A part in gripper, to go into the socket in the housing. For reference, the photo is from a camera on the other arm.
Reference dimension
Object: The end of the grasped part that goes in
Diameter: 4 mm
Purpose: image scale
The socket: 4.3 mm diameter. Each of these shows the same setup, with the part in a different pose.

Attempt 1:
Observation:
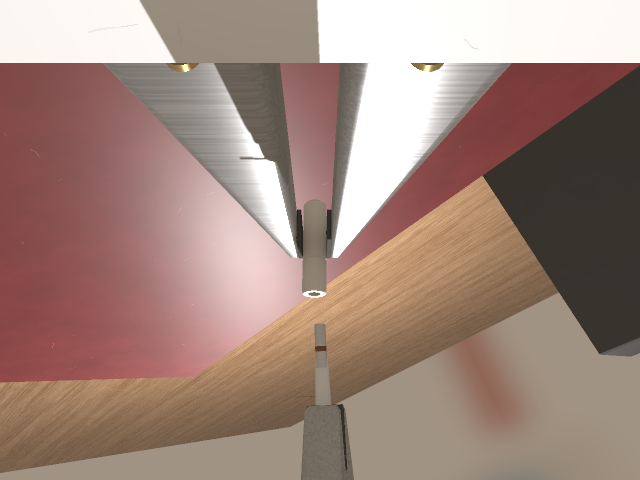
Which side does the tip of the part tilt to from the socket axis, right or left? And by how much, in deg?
Left, 3 deg
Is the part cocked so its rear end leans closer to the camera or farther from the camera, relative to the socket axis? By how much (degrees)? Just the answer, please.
Farther, 5 deg
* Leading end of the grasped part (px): (319, 324)
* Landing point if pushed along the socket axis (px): (319, 294)
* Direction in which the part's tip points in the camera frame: [-0.04, -0.94, 0.34]

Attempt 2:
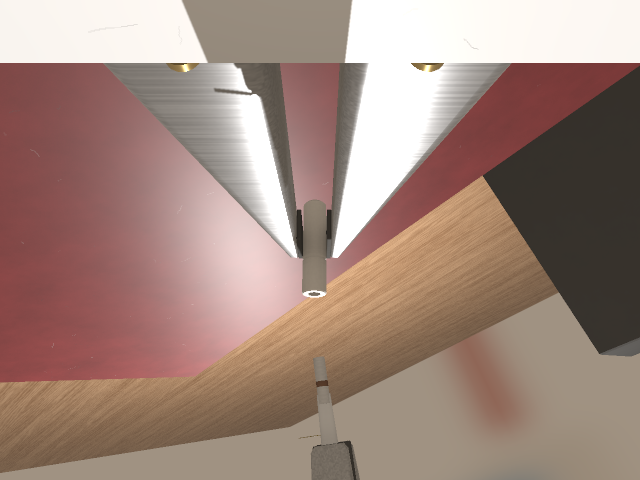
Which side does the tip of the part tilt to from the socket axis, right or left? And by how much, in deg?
Left, 8 deg
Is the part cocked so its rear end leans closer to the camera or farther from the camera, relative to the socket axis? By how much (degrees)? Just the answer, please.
Farther, 2 deg
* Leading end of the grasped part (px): (318, 357)
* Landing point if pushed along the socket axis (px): (318, 294)
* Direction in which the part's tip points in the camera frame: [-0.13, -0.91, 0.39]
